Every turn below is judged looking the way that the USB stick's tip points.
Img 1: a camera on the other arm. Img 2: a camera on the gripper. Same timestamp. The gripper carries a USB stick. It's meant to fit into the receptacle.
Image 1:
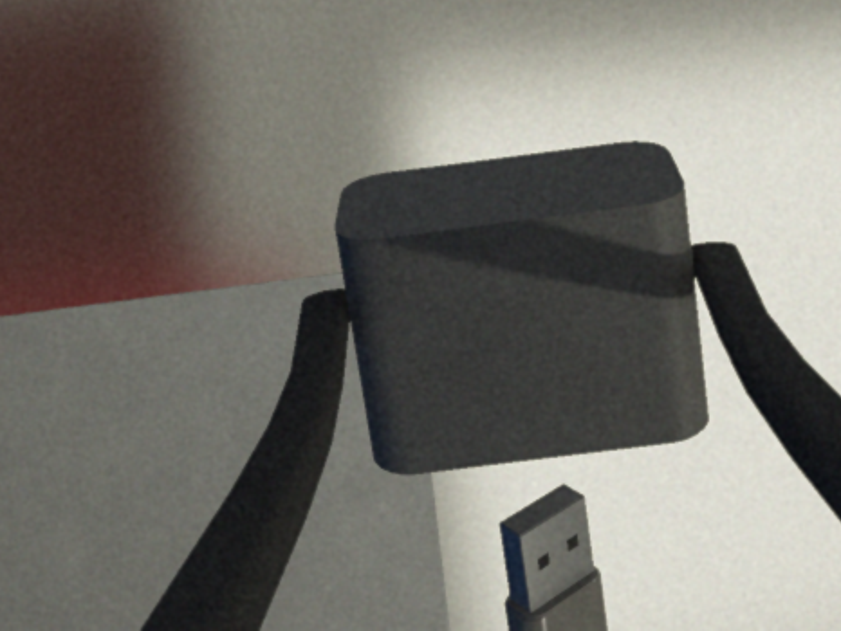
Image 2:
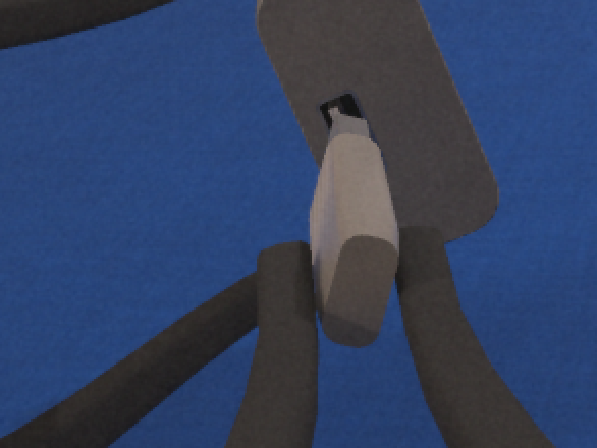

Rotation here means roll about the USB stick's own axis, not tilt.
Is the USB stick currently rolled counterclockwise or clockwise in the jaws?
clockwise
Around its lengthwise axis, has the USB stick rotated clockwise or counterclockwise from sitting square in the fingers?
clockwise
